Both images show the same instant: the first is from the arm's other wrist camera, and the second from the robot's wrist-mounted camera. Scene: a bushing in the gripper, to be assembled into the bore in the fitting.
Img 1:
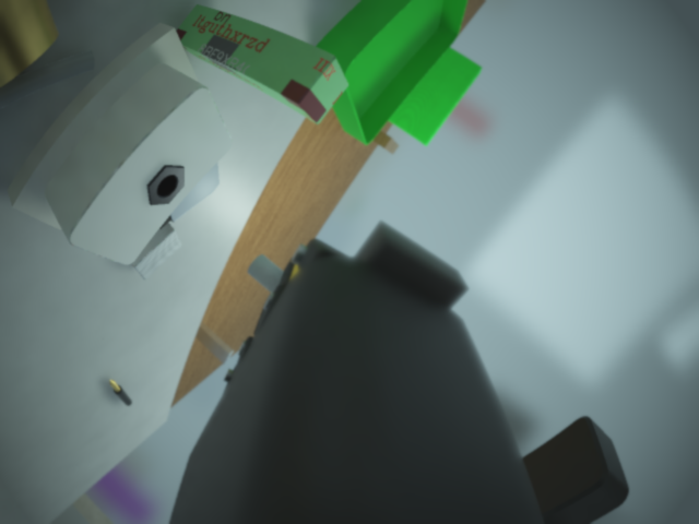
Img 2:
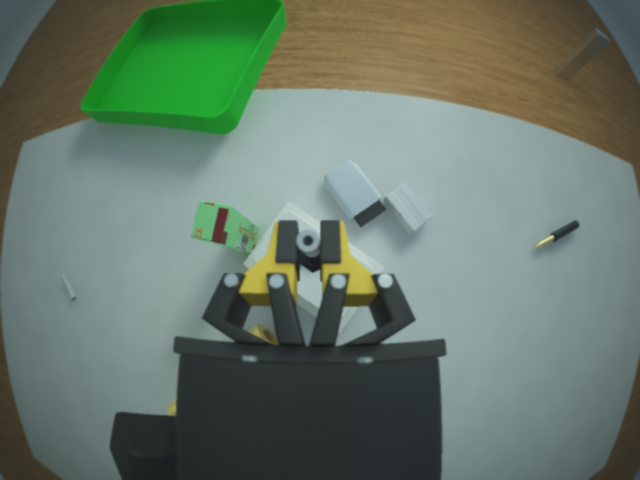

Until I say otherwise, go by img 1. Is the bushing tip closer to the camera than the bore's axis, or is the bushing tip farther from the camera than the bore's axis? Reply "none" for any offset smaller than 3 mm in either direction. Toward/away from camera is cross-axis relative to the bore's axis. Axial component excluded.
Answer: none

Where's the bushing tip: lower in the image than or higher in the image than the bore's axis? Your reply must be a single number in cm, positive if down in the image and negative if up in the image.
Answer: -0.06

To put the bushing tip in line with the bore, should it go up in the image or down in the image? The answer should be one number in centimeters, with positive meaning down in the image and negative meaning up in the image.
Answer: 0.06
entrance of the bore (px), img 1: [167, 186]
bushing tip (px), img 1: [255, 264]
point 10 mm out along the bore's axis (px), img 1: [182, 200]
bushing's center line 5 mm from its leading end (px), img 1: [266, 273]
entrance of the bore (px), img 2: [314, 257]
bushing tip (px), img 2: [311, 248]
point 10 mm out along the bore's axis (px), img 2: [313, 256]
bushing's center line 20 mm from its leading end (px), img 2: [309, 244]
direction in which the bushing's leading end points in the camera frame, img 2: [0.01, 0.11, 0.99]
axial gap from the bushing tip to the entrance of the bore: 4.88 cm
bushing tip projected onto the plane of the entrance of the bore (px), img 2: [314, 255]
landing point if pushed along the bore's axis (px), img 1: [169, 186]
